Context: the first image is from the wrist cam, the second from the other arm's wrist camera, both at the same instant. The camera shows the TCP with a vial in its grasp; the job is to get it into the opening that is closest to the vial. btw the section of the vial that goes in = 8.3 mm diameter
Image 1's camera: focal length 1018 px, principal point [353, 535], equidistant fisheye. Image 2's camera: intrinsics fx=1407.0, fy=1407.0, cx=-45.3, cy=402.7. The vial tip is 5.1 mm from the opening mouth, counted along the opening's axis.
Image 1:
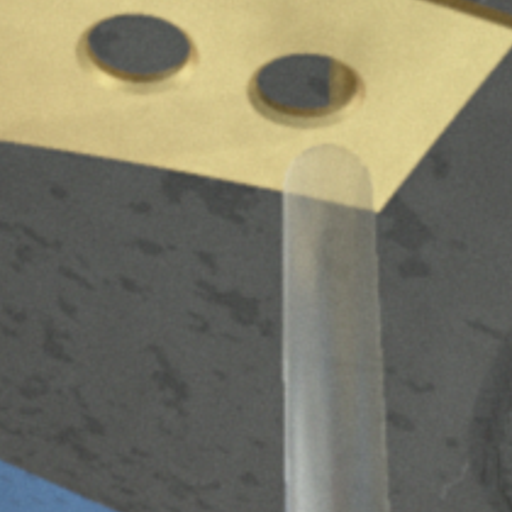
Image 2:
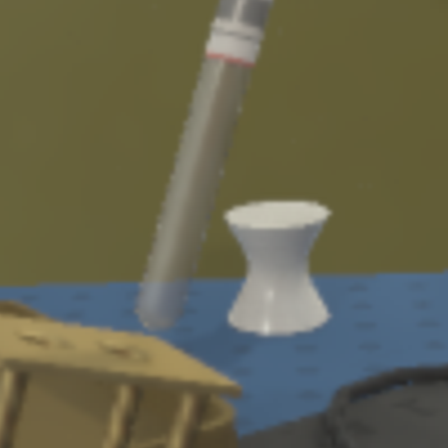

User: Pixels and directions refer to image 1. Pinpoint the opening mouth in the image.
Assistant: [306, 92]
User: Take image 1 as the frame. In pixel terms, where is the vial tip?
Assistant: [327, 153]
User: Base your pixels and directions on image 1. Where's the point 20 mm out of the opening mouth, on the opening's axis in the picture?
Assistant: [300, 267]
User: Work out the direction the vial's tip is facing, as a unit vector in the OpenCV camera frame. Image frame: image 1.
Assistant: [-0.03, -0.96, 0.28]
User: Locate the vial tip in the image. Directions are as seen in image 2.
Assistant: [153, 328]
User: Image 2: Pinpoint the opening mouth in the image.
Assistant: [126, 350]
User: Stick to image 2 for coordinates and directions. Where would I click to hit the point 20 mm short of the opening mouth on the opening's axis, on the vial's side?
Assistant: [154, 242]
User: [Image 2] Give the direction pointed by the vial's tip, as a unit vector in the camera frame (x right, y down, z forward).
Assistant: [-0.24, 0.94, 0.23]
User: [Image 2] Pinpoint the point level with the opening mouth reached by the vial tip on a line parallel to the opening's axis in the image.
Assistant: [146, 355]
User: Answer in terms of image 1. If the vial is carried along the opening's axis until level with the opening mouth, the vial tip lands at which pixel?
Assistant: [327, 113]
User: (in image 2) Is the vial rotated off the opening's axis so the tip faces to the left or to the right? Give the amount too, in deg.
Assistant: Left, 1°
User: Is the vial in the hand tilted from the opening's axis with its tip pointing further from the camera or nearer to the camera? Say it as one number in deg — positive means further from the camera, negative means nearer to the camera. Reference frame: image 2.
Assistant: -2
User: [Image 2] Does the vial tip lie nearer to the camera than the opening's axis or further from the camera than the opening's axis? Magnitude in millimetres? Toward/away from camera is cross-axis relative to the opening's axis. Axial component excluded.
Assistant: Nearer, 0.3 mm
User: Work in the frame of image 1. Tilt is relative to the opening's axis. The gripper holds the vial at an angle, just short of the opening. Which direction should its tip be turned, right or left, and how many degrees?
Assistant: Right, 2 degrees
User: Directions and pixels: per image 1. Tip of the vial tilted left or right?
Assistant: Left
